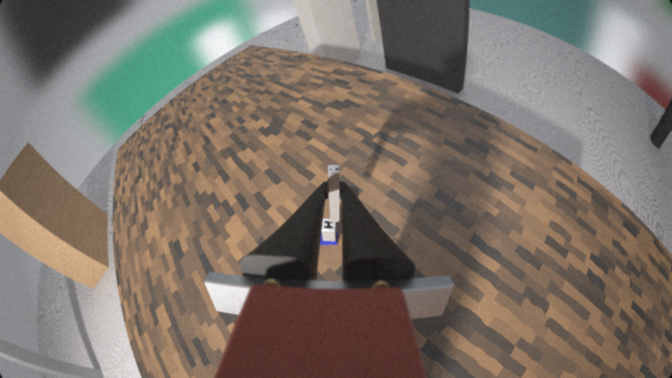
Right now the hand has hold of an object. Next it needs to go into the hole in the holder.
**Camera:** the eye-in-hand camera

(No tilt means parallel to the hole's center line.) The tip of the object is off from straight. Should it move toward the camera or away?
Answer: away
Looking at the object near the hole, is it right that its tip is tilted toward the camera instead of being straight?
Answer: Yes
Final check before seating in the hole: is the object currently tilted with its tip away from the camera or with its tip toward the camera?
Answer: It is tilted with its tip 7° toward the camera.
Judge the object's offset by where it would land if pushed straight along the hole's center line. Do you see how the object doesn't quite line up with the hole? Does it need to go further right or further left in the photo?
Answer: It needs to go further left.
